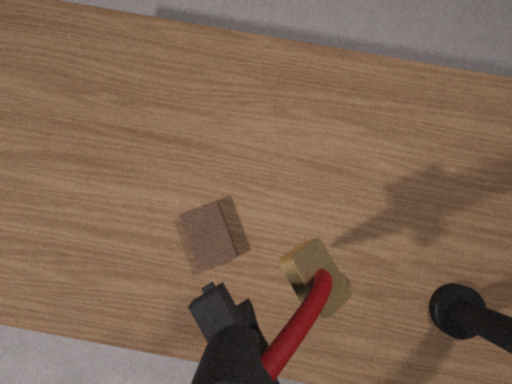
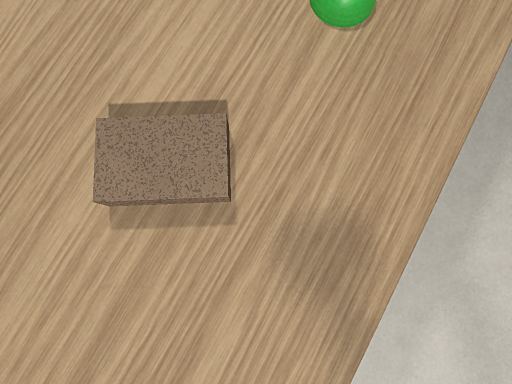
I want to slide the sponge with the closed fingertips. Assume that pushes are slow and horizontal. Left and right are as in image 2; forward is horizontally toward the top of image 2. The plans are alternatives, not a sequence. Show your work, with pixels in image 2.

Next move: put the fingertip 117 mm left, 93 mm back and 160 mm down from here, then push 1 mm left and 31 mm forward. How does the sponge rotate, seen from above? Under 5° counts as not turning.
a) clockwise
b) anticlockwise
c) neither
Center of mass: (165, 161)
Path: (134, 225) to (135, 186)
Looking along the push, its line passes 26 mm left of the center of mass.
Pushing on the left turns it clockwise.
Answer: a

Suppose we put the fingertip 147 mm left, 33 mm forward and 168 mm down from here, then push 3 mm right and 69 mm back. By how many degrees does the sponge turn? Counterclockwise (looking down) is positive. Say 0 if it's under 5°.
Center of mass: (165, 161)
Path: (112, 84) to (110, 158)
Looking along the push, its line passes 50 mm right of the center of mass.
Pushing on the right turns it counterclockwise.
Answer: 24

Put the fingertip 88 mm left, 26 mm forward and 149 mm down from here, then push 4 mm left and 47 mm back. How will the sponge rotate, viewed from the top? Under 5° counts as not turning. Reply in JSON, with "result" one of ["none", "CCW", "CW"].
Center of mass: (165, 161)
Path: (172, 80) to (165, 134)
The line of the push goes through the center of mass.
That leaves almost no lever to turn it.
Answer: {"result": "none"}

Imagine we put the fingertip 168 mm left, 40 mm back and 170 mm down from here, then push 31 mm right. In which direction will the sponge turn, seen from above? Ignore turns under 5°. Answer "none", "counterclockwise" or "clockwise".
Center of mass: (165, 161)
Path: (83, 164) to (119, 164)
Looking along the push, its line passes 1 mm left of the center of mass.
That leaves almost no lever to turn it.
Answer: none
